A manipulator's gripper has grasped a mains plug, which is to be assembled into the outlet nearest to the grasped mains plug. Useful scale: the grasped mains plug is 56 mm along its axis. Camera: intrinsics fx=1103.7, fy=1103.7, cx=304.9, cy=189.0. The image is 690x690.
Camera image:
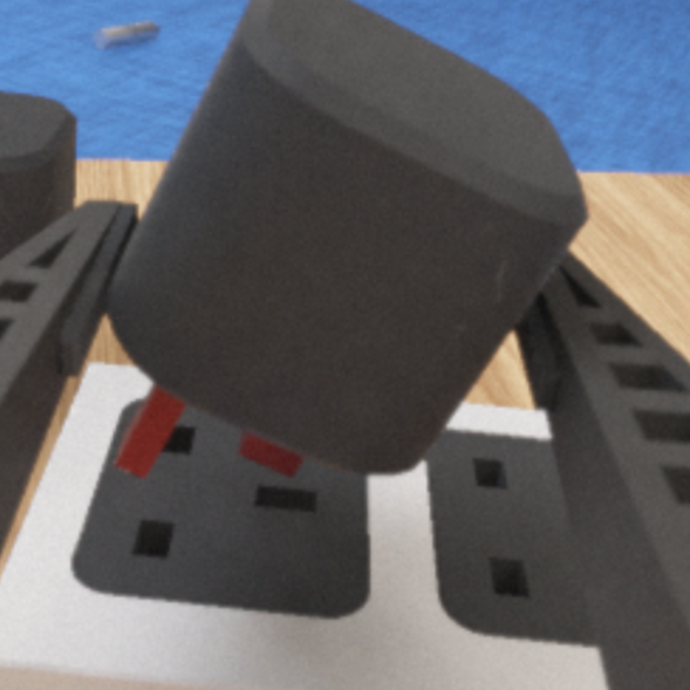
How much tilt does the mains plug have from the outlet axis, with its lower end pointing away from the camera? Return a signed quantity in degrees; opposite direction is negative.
1
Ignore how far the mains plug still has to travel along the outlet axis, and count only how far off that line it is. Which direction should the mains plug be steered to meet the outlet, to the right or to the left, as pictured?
It should be steered to the right.
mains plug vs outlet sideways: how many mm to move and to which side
3.3 mm, right
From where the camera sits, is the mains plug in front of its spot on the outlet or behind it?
in front
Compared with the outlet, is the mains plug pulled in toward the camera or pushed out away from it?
Pulled in
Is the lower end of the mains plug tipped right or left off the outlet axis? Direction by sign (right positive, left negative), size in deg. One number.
-21
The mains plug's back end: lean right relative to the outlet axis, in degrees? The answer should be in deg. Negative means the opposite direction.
21
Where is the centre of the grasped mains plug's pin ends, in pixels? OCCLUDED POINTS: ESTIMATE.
(214, 436)
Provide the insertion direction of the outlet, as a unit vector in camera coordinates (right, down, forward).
[-0.10, 0.92, 0.39]
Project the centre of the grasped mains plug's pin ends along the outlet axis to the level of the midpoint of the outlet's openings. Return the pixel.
(207, 517)
